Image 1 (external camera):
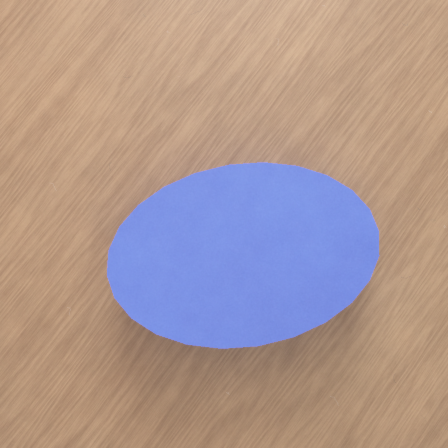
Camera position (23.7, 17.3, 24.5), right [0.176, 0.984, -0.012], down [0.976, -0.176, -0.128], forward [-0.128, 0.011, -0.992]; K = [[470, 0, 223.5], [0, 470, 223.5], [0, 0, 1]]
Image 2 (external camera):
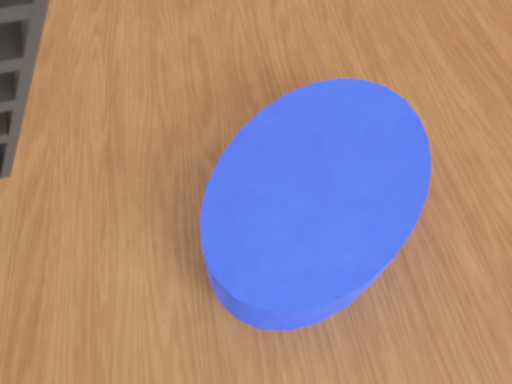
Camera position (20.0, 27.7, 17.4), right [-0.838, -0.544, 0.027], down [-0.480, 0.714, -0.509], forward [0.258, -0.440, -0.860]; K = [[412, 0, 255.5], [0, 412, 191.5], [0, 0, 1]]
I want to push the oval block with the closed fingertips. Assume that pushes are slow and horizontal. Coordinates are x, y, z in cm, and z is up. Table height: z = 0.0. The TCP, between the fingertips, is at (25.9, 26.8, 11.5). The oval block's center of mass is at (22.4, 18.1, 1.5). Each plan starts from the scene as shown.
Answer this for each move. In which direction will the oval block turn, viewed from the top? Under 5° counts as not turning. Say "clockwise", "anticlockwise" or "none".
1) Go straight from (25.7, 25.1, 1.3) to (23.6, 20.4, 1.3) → none
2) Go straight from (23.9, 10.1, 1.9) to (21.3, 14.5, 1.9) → clockwise
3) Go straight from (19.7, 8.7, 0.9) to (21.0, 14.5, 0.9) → none
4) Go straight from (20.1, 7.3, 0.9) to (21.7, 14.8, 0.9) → none
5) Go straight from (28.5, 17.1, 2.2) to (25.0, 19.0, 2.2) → anticlockwise
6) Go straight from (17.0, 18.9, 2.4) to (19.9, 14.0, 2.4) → anticlockwise
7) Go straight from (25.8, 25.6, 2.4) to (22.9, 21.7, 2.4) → anticlockwise
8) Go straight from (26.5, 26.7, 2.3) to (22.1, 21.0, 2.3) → anticlockwise
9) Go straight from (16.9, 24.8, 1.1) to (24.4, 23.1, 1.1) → clockwise
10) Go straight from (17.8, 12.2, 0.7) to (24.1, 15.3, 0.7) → anticlockwise
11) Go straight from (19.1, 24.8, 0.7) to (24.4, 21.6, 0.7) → clockwise
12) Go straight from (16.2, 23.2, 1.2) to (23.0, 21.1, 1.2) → clockwise
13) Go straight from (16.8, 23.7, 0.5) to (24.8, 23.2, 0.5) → clockwise
